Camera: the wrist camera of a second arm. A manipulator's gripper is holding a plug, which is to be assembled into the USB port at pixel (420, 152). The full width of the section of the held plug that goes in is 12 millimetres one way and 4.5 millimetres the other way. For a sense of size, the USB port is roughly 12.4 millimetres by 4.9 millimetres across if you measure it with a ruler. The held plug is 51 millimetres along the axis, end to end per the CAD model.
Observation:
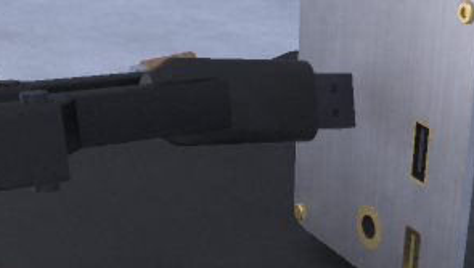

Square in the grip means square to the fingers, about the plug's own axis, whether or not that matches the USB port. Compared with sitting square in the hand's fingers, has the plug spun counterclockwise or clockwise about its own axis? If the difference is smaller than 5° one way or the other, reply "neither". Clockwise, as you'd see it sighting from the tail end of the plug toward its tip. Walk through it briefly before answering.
Across its tip, its midline runs from (346, 74) to (350, 128)
Square in the fingers, that would run from (350, 74) to (346, 127)
So it's rolled about 12° counterclockwise
=> Counterclockwise

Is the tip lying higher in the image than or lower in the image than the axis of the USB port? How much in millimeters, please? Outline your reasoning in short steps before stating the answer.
Tip at (348, 101), USB port at (420, 152)
Gap along the axis ≈ 2.6 mm
Pushed straight in, it lands at (358, 100)
Its miss has a component of 60.9 px toward the top of the picture
Scale that way ≈ 4.61 px/mm
Offset = 60.9 / 4.61 = 13.2 mm
=> Higher, 13.2 mm

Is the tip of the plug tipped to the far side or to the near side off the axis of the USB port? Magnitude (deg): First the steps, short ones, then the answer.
If it were straight, the plug would be seen about 59° from end-on
It's seen about 51° from end-on
Its tail end leans 59 - 51 = 8° to the near side, so its tip points to the far side
=> Far side, 8°

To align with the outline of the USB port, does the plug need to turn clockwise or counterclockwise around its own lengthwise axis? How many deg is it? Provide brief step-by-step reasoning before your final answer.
Across its tip, its midline runs from (346, 74) to (350, 128)
Matched to the USB port, that would run from (352, 75) to (344, 126)
So it's rolled about 21° counterclockwise
=> Clockwise, 21°

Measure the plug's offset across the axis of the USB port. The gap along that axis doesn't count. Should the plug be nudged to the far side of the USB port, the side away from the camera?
No

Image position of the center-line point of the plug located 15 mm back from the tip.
(295, 101)

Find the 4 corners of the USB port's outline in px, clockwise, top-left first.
(416, 121), (429, 128), (424, 183), (411, 175)

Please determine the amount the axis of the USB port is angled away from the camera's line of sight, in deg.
56°

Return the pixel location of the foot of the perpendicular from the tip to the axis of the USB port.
(410, 154)

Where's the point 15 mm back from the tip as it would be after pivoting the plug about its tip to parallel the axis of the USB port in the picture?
(290, 108)

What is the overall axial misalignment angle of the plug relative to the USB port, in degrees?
10°
